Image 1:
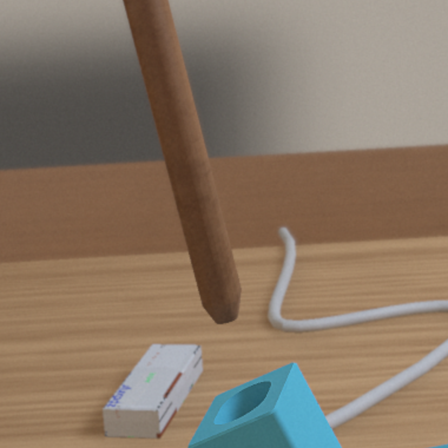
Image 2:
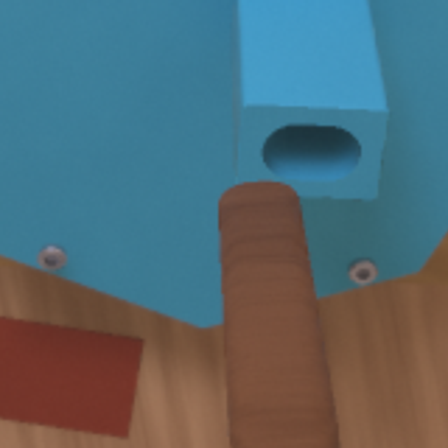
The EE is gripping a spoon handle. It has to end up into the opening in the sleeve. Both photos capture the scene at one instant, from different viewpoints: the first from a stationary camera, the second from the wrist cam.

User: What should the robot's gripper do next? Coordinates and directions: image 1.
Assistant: Swing the spoon handle's back end 13 degrees left and 5 degrees away from the camera, pivoting on its leading end. Roll it 7 degrees clockwise, as seen from its back end. Shift the spoon handle 4.8 mm left and 7.5 mm toward the camera. Then slide it straight in.
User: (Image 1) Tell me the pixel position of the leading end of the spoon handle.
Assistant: (227, 317)
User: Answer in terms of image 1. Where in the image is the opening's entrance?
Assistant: (242, 402)
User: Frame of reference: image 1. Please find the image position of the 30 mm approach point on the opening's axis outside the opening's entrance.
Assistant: (162, 255)
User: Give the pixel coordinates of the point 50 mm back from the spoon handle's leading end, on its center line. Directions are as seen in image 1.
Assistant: (158, 50)
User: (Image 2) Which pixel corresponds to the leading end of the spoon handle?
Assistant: (257, 194)
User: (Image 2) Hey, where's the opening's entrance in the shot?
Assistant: (311, 153)
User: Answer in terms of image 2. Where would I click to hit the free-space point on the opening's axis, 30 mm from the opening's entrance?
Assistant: (325, 284)
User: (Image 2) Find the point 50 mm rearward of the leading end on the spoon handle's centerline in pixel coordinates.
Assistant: (277, 373)
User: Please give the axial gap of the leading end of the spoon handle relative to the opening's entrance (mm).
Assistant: 13.2 mm
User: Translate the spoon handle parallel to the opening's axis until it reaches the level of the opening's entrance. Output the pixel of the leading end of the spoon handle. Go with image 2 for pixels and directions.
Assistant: (255, 140)
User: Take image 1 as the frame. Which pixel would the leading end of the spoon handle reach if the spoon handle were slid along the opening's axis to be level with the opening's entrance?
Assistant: (260, 379)
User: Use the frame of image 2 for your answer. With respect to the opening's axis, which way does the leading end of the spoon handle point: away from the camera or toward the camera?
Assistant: Away
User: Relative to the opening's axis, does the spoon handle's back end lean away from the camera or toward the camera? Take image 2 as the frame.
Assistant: Toward
